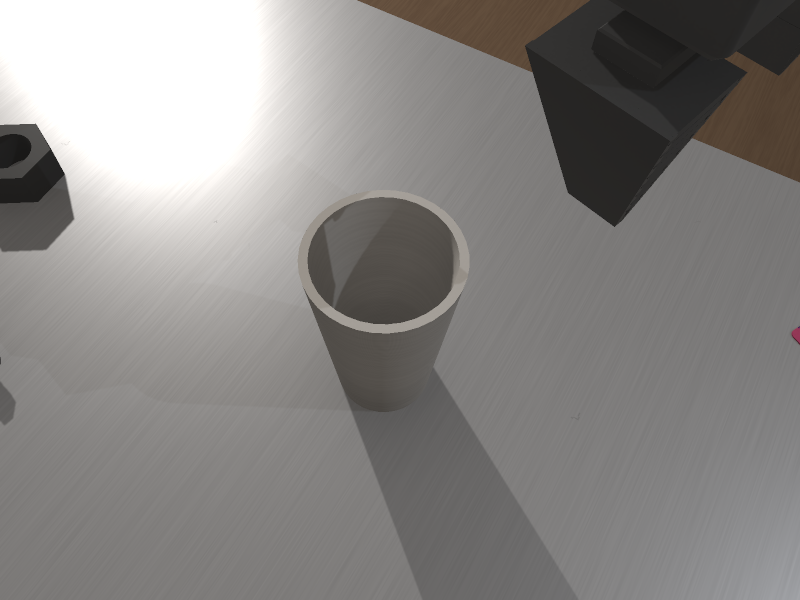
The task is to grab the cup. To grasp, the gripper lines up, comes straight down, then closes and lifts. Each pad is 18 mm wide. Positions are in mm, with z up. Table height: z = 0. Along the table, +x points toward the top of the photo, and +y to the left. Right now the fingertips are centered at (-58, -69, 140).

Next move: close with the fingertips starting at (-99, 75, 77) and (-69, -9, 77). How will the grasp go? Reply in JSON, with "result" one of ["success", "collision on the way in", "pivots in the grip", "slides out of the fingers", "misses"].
{"result": "success"}
